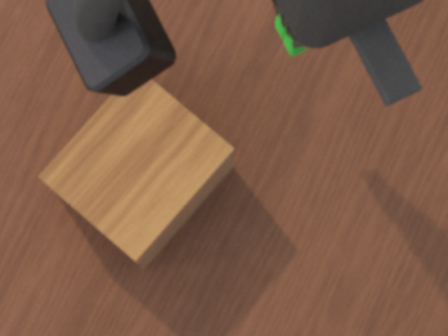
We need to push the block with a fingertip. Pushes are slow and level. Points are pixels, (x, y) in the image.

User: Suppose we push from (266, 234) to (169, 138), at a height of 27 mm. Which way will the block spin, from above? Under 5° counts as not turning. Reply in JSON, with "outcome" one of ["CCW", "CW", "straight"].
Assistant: {"outcome": "CCW"}
